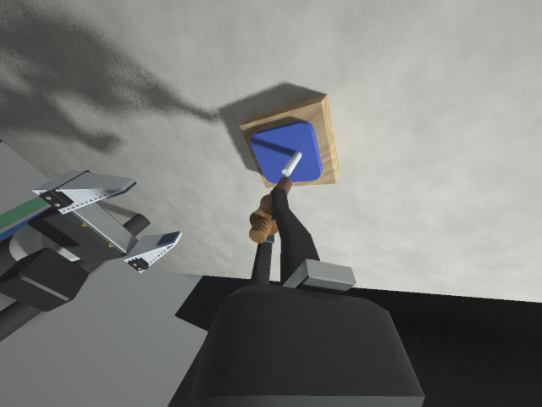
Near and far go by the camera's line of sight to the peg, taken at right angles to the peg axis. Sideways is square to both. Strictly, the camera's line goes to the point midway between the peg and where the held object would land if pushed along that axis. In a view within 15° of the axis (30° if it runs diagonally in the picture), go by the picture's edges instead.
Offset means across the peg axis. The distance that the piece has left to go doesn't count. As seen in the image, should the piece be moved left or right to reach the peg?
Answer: Left
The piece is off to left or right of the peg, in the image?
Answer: Right
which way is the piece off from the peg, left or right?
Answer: right
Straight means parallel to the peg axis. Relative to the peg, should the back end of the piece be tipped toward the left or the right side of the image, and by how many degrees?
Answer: Toward the left side, 2 degrees
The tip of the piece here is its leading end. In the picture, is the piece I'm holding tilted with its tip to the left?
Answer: Yes
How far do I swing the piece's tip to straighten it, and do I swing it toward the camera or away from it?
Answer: 8°, toward the camera
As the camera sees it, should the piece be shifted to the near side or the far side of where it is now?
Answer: the near side
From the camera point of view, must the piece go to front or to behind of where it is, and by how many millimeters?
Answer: To front, 7 mm
